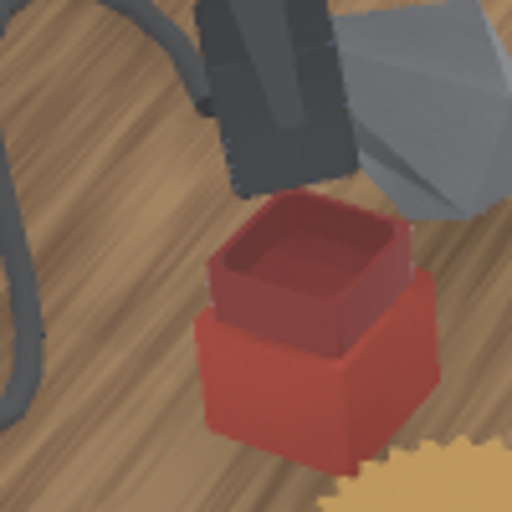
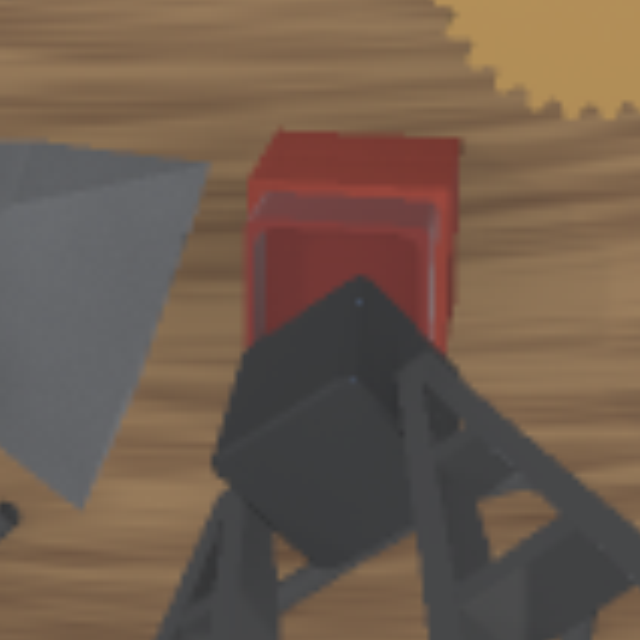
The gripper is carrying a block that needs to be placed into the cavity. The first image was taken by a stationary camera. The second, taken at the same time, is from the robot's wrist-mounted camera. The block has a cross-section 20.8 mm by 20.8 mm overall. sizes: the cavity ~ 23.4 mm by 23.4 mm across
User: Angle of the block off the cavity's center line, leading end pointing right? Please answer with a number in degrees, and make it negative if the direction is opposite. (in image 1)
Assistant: 5

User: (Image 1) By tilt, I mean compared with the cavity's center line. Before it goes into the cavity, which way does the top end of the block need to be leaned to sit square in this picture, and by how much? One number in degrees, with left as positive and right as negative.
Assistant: -5°

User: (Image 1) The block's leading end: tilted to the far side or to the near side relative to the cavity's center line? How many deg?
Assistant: Far side, 1 deg

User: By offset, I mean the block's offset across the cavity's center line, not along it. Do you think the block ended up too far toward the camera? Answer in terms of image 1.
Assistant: Yes
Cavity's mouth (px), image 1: [308, 245]
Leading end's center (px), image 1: [290, 152]
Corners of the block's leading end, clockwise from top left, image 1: [224, 130], [341, 104], [358, 174], [238, 200]
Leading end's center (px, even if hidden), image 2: [351, 367]
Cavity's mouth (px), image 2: [335, 305]
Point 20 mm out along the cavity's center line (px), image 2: [313, 367]
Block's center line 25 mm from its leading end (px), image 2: [335, 477]
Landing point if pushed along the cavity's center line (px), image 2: [374, 294]
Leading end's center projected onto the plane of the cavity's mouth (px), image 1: [302, 266]
